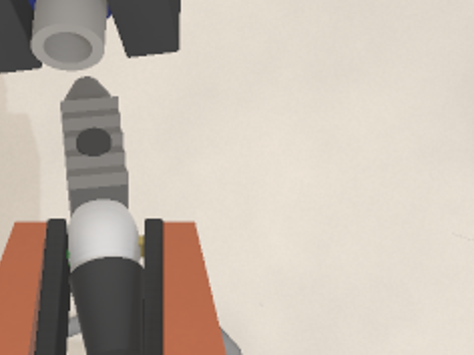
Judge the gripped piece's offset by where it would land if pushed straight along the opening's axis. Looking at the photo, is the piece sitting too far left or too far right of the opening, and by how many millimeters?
Too far right, 3 mm

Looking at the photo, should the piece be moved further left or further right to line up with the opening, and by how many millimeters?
Further left, 3 mm

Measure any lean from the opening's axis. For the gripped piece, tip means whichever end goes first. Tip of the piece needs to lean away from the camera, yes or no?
No

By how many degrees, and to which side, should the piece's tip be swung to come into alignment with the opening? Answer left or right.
8 degrees, right
